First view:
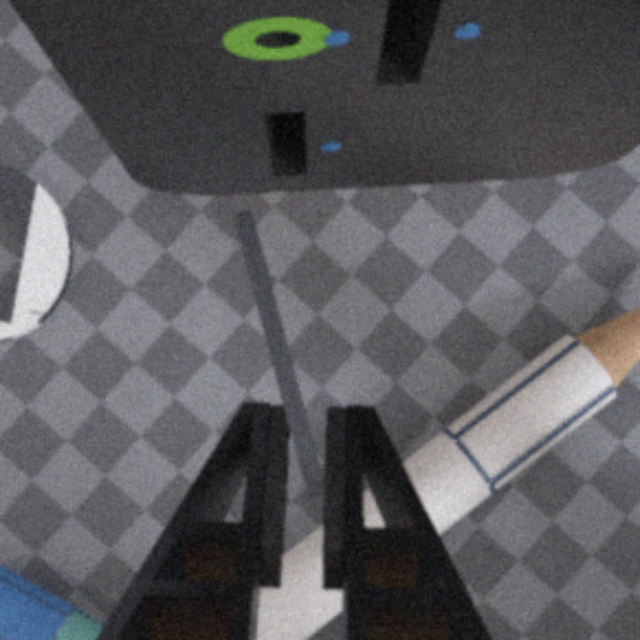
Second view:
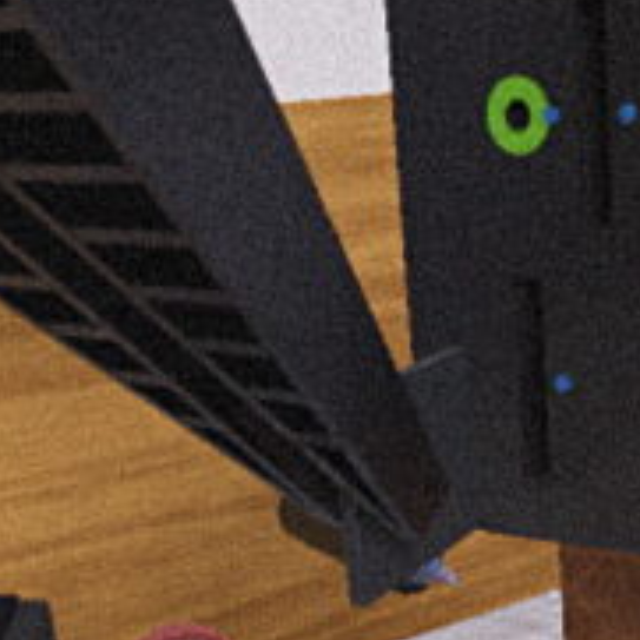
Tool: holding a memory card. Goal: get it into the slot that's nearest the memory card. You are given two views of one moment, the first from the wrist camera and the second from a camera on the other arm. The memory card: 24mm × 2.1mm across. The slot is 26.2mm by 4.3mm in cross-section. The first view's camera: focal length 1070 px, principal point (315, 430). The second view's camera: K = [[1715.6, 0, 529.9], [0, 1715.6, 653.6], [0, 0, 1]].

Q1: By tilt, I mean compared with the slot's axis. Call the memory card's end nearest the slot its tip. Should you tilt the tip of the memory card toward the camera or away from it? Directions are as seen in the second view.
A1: toward

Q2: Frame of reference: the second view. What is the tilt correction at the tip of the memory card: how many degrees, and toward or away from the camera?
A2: 10.9° toward the camera

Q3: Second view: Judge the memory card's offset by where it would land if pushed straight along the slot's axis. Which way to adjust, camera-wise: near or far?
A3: Near.

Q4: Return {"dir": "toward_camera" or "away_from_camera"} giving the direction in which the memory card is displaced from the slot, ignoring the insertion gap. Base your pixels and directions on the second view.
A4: {"dir": "away_from_camera"}

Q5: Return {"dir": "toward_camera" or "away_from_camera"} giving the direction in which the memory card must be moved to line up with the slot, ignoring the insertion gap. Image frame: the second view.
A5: {"dir": "toward_camera"}

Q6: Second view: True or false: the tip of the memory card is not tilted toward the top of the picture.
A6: False

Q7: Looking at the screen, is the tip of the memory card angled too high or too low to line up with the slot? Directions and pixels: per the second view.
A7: Too high

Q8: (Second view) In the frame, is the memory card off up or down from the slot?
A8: down
